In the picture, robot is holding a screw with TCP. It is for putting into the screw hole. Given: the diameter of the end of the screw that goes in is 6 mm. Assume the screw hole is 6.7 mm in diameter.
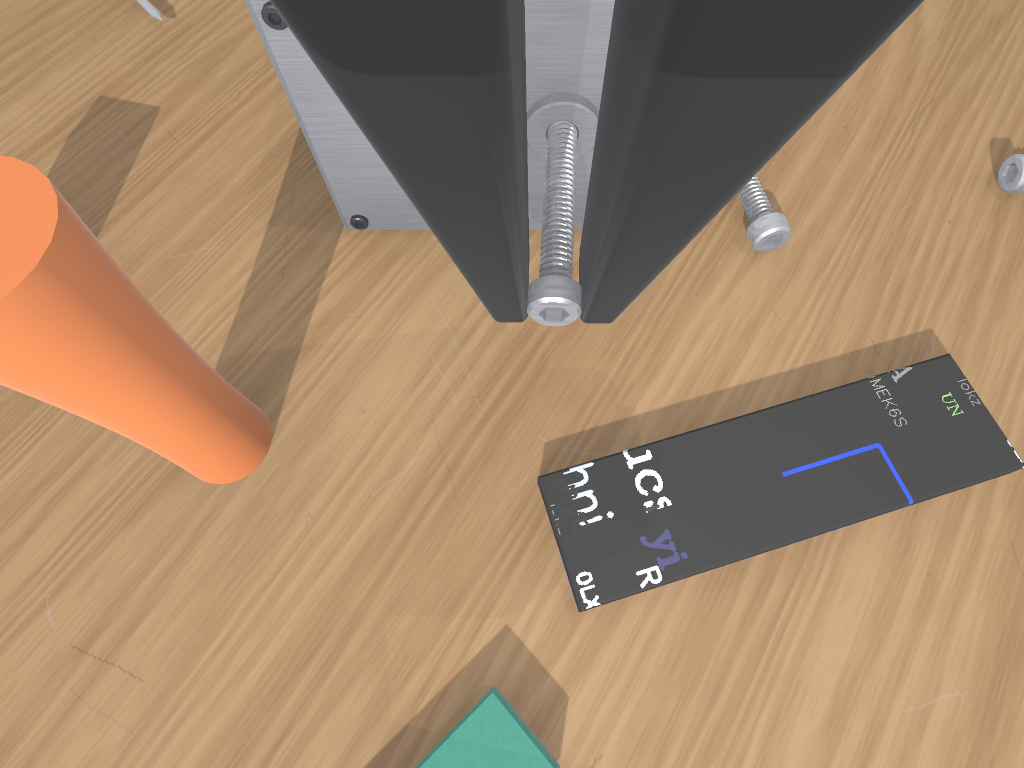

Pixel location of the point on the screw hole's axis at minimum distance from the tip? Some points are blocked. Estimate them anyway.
(562, 135)

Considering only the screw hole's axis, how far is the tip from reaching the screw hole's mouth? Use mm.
0.3 mm

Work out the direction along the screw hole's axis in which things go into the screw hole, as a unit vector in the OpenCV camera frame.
[0.03, -0.91, 0.42]

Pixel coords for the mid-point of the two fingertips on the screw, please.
(553, 285)

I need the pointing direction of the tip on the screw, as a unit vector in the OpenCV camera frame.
[0.07, -0.91, 0.42]

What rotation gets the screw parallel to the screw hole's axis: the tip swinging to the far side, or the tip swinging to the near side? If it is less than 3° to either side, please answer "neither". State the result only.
neither

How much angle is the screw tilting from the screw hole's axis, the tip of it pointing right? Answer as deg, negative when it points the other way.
2

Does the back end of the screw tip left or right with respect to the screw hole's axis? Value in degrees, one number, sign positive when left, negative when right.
2

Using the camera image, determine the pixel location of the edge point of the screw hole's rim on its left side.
(545, 135)

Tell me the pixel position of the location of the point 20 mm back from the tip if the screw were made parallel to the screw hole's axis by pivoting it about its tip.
(562, 212)

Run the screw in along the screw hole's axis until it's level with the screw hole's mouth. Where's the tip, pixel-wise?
(562, 130)

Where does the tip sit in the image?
(562, 131)

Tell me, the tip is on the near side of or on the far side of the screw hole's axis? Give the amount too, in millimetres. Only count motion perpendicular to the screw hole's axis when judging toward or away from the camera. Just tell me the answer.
0.9 mm to the near side

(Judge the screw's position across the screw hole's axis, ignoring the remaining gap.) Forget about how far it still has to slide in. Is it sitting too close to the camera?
Yes

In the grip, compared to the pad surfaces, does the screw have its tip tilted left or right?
Right

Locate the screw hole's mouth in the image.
(562, 134)

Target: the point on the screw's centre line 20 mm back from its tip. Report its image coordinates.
(558, 212)
